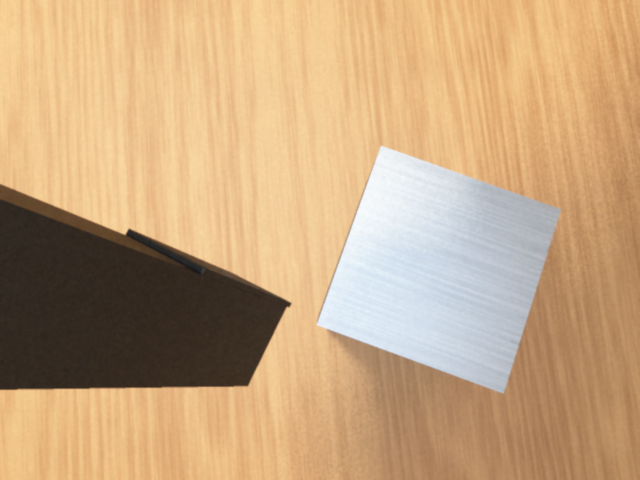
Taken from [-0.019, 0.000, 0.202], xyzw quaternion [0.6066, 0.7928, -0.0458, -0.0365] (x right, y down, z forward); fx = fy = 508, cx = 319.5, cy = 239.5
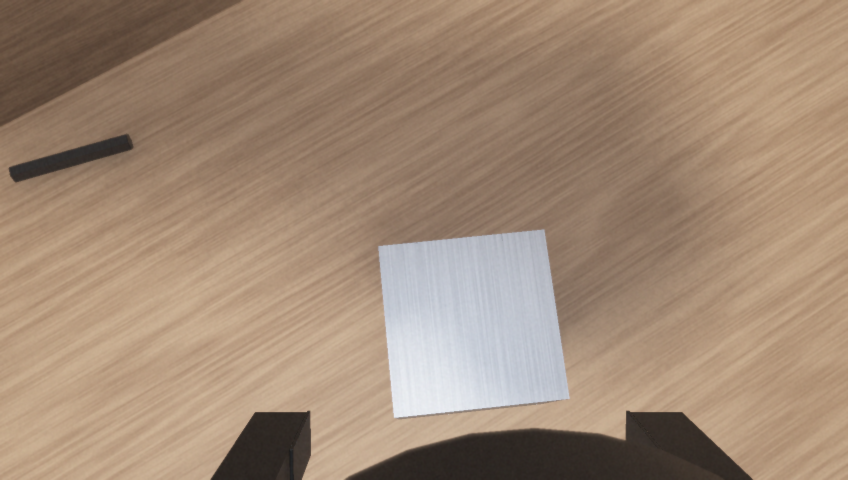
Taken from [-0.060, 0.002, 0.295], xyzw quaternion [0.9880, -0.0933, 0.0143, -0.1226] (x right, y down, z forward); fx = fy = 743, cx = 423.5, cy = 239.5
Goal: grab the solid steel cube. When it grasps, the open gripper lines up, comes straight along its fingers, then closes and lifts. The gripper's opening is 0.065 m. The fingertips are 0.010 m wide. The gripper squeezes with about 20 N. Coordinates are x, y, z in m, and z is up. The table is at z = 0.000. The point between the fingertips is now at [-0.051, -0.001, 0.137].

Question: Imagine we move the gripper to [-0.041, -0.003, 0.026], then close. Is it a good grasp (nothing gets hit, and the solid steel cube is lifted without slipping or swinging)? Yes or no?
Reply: No

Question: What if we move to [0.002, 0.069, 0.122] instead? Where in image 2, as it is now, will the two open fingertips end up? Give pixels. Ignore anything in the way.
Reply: [482, 109] and [740, 109]
